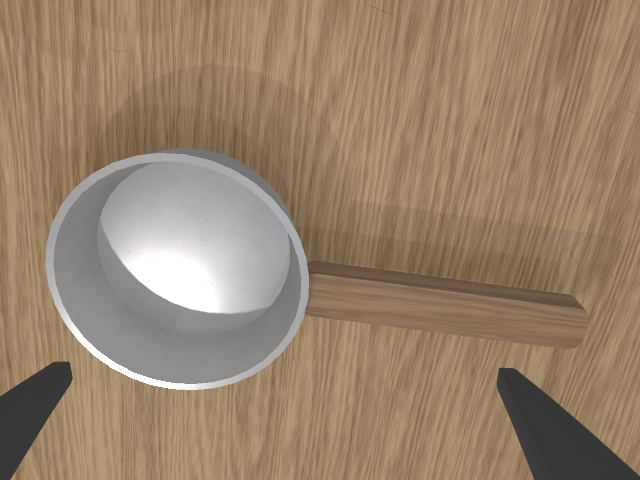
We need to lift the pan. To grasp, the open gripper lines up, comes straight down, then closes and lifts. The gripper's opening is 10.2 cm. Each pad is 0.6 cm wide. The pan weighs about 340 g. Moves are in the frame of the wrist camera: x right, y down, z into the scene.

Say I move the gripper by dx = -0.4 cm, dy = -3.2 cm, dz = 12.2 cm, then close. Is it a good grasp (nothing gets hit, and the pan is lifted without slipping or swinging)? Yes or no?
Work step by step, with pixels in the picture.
Open fingertips: (177, 238) and (405, 241)
Their height above the table: 2.8 cm
Way in: clear.
The fingers overlap it by 0.9 cm from their tips.
Width at the pads: 0.7 cm
Once gripped, the pads press on it about 20° from head-on.
Weight: about 340 g
Center of mass: (216, 263), 4.4 cm horizontally from the middle of where it's gripped
That's more twist than the pads can resist.
Answer: No
